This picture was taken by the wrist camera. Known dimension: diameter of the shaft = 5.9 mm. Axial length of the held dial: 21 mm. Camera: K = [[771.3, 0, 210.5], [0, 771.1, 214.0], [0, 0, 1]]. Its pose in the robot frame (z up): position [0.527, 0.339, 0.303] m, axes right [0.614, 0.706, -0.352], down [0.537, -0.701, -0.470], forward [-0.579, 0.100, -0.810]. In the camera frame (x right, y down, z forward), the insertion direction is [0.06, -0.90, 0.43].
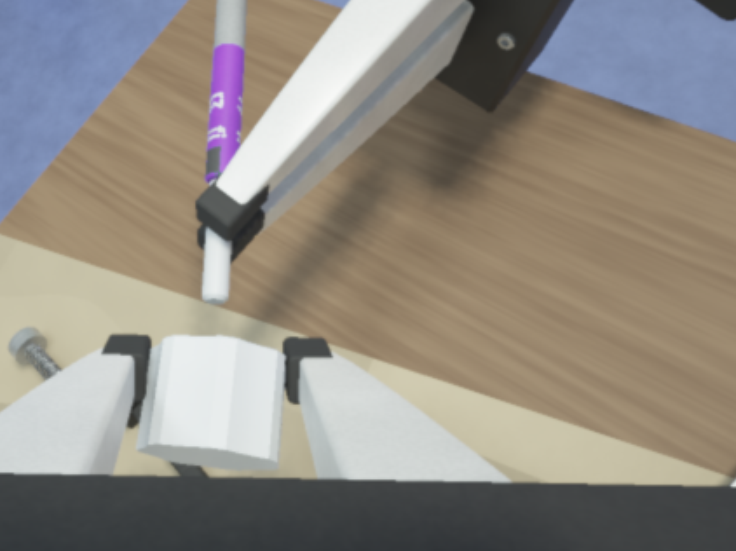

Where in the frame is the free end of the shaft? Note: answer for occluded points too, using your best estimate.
(215, 301)

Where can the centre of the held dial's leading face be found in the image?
(220, 355)

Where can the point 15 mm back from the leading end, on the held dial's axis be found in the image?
(212, 427)

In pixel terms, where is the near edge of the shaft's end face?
(215, 298)

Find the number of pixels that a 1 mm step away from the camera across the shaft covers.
1.5

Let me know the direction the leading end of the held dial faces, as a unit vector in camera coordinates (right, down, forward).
[0.12, -0.90, 0.42]

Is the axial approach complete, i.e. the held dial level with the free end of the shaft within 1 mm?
no

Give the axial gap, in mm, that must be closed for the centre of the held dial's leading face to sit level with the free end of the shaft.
13 mm

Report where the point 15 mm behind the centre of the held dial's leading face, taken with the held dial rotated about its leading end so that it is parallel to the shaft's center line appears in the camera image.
(216, 427)

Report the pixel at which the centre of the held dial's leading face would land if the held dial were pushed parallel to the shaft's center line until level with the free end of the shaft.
(223, 297)

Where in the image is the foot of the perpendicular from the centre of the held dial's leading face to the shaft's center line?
(211, 358)

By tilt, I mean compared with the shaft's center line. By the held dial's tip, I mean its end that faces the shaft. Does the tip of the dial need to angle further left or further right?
Further left

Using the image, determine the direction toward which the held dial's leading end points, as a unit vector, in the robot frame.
[-0.66, 0.75, 0.04]

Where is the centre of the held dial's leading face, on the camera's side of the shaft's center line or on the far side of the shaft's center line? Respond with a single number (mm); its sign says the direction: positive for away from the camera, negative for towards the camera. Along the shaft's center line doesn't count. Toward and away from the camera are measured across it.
-3

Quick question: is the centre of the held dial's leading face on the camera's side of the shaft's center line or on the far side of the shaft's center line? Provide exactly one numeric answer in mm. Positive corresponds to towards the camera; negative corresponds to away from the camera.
+3

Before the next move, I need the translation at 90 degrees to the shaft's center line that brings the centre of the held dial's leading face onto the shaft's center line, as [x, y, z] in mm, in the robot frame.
[-2.1, -1.9, -2.5]

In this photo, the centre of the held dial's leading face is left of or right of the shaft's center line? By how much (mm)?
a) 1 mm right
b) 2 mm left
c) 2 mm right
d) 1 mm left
c
